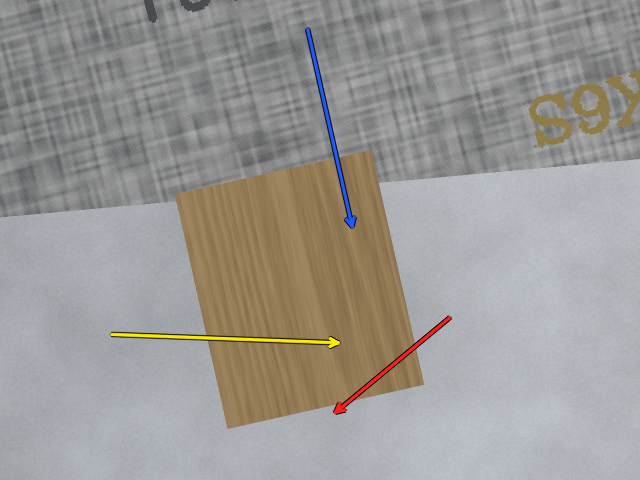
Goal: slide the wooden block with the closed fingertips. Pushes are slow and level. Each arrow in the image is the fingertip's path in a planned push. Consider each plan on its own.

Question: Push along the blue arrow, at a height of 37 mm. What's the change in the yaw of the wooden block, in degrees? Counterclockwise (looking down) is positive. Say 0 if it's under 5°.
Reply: -18

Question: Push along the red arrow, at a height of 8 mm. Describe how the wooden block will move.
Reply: It slides, and turns clockwise by about 30° (seen from above).
